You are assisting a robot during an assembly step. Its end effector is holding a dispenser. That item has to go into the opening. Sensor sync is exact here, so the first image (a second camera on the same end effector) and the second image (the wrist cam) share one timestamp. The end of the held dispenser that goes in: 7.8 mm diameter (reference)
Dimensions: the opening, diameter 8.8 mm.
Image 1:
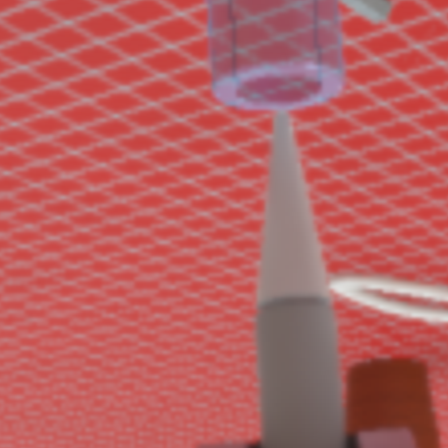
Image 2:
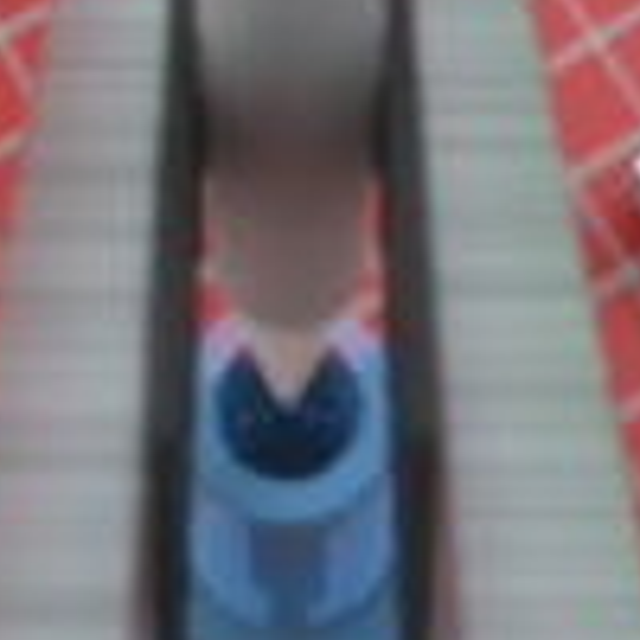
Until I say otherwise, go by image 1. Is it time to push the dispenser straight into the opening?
Yes. It's lined up and straight, so push it straight in.
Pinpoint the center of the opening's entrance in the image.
[279, 89]
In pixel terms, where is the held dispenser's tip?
[281, 114]
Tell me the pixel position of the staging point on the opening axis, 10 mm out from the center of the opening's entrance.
[285, 182]
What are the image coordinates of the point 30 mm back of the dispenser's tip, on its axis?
[300, 402]
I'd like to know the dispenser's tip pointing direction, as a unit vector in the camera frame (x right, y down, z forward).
[-0.07, -0.97, 0.22]
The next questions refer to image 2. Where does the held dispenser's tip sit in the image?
[287, 387]
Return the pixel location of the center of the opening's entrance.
[288, 405]
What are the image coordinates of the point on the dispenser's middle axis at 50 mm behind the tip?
[291, 11]
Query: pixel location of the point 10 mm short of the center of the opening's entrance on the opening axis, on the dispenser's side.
[288, 345]
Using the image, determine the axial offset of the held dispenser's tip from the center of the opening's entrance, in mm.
2.7 mm
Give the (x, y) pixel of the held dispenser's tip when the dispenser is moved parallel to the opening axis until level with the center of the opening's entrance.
[287, 403]
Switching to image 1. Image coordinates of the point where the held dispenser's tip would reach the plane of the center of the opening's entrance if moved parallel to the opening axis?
[279, 90]
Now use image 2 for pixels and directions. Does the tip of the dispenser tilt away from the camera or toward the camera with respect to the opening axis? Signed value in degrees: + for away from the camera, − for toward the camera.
0
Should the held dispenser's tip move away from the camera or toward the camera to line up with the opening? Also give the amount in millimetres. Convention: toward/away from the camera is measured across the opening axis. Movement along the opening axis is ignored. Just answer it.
toward, 0.2 mm
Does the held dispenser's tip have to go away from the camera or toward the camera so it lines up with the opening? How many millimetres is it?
toward, 0.2 mm
